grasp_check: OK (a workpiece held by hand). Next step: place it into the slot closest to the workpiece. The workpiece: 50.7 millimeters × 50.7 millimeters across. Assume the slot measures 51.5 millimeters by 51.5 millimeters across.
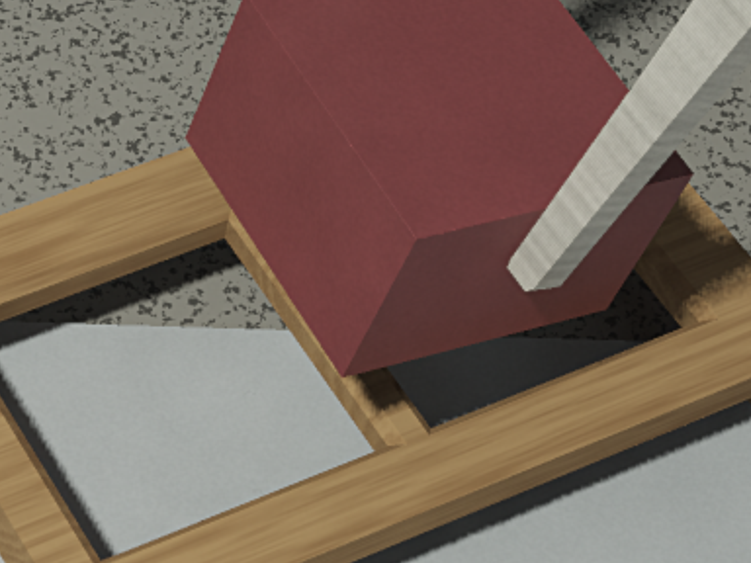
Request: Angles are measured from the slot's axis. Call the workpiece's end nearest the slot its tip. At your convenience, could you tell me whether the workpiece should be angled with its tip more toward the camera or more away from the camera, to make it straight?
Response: Away
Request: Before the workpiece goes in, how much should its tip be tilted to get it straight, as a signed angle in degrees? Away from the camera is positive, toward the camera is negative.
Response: +6°
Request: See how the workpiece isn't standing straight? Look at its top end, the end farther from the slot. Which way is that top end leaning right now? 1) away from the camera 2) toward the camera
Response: 1
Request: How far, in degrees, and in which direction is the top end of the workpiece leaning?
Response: 9° to the right
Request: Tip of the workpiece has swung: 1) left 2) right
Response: 1
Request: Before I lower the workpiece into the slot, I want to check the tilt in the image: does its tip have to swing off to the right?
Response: Yes
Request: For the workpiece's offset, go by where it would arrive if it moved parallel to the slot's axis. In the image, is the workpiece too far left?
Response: Yes
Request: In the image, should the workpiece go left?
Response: No
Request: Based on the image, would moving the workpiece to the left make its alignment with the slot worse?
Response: Yes
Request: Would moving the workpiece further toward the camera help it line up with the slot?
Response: No
